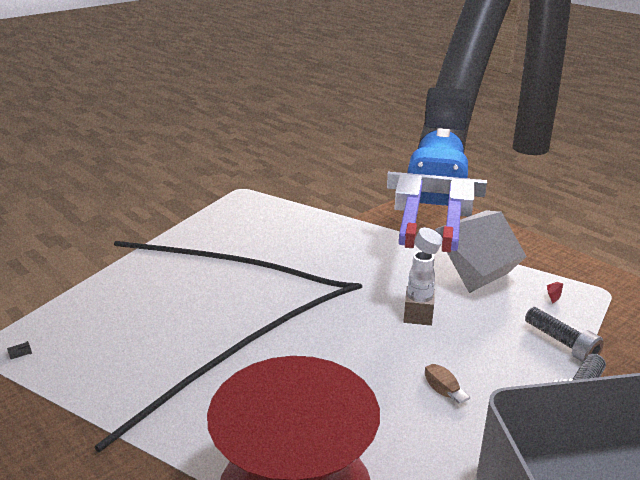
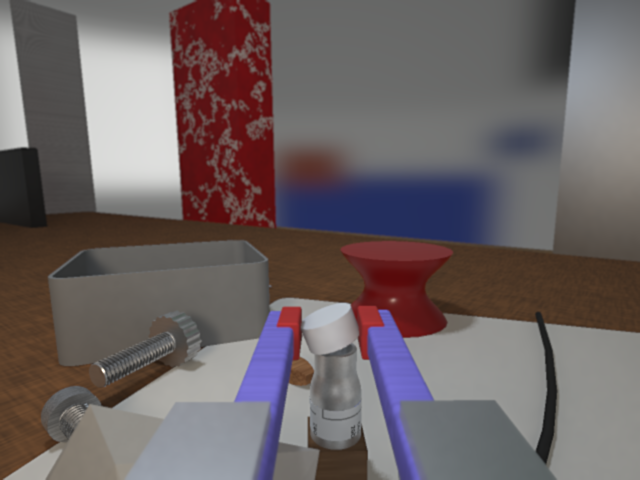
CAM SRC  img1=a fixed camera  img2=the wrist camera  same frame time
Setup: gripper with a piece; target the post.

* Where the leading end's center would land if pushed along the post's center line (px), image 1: [424, 252]
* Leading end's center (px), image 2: [334, 340]
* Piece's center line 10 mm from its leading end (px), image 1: [430, 237]
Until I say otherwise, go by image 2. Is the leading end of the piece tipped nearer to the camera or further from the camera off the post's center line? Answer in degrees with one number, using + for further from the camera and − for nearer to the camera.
-0.2
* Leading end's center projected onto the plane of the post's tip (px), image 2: [335, 354]
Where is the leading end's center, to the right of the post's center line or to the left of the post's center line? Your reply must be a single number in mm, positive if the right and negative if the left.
-0.2
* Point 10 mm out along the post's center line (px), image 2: [335, 325]
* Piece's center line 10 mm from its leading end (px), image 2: [326, 318]
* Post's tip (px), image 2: [335, 347]
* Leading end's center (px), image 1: [425, 246]
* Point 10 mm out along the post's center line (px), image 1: [424, 245]
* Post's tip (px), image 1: [423, 256]
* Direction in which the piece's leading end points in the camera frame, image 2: [0.37, 0.92, 0.14]
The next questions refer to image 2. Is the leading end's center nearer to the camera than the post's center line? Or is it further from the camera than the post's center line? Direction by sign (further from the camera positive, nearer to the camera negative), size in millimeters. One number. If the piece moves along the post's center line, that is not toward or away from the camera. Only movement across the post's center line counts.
-6.5
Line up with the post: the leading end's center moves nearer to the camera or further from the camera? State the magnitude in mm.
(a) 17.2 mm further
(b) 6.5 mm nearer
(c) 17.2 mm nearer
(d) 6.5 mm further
d
